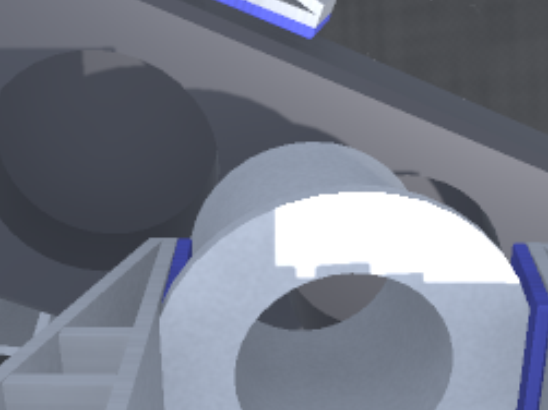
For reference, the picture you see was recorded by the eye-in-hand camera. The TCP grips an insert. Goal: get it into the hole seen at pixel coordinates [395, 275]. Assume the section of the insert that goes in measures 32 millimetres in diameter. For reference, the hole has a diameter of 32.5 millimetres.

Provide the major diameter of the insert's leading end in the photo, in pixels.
234 px
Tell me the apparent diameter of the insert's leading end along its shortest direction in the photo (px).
207 px
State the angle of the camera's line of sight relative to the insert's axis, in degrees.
27°
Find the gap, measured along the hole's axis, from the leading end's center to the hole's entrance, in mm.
9.2 mm
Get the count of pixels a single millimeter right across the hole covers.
6.7
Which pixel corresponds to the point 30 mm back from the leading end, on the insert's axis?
(345, 370)
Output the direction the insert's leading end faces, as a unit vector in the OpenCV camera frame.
[-0.16, -0.46, 0.87]
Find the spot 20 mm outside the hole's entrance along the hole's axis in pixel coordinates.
(418, 346)
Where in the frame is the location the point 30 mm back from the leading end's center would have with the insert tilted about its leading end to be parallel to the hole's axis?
(329, 373)
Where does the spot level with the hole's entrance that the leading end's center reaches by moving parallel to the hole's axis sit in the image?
(302, 224)
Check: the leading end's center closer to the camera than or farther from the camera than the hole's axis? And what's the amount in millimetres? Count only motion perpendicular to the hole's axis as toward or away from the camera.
Closer, 12.2 mm
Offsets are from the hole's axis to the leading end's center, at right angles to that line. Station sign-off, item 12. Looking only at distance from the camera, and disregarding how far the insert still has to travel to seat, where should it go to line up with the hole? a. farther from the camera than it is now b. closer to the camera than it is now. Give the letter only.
a
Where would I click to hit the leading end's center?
(307, 252)
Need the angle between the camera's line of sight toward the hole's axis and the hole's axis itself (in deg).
30°
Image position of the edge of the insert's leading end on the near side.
(277, 147)
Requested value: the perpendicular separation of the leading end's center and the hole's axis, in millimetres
16.6 mm
